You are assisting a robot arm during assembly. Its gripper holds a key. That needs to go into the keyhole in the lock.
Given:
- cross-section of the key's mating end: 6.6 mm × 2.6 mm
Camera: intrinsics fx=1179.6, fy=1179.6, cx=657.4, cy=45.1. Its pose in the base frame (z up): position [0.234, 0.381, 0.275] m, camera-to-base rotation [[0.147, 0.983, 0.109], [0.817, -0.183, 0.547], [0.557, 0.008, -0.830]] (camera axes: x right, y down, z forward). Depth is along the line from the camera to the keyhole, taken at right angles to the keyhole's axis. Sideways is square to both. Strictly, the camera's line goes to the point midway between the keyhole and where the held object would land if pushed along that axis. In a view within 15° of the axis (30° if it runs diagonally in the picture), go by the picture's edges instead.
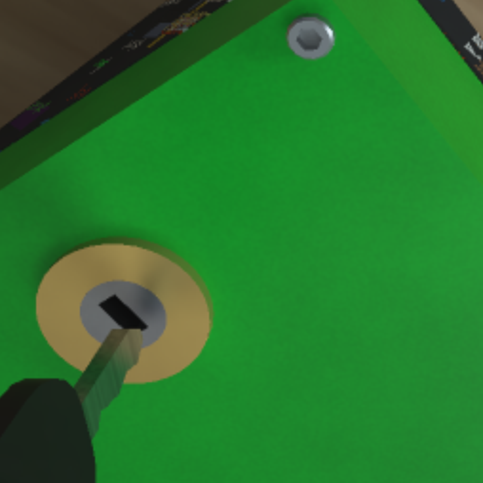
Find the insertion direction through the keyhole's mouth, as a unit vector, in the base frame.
[-0.29, 0.51, -0.81]
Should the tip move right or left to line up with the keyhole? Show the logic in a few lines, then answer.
Tip at (133, 333), keyhole at (123, 315)
Gap along the axis ≈ 3.4 mm
Pushed straight in, it lands at (140, 320)
Its miss has a component of 17.4 px right
Scale that way ≈ 6.88 px/mm
Offset = 17.4 / 6.88 = 2.5 mm
Final answer: Left
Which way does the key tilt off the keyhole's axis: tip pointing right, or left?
Right
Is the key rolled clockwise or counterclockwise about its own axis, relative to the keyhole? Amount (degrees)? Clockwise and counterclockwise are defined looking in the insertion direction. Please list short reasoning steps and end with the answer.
Across its tip, its midline runs from (124, 333) to (141, 333)
Matched to the keyhole, that would run from (126, 337) to (139, 330)
So it's rolled about 32° clockwise
Final answer: 32 degrees clockwise
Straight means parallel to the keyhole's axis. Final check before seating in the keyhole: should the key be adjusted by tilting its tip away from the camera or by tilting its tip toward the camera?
It should be adjusted by tilting its tip 4° away from the camera.
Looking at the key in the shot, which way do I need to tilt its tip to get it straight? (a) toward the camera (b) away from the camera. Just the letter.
b
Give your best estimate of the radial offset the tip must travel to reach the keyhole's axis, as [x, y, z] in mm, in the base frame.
[-1.2, -2.1, -0.9]
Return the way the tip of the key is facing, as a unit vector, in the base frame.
[-0.31, 0.57, -0.76]
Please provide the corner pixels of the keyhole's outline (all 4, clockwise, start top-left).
(97, 304), (115, 293), (148, 327), (131, 337)
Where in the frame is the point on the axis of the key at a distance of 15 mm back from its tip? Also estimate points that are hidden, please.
(89, 403)
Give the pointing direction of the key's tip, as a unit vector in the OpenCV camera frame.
[0.00, -0.42, 0.91]
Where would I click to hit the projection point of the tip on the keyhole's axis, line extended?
(115, 329)
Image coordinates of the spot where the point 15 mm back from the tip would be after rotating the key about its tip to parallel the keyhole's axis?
(96, 400)
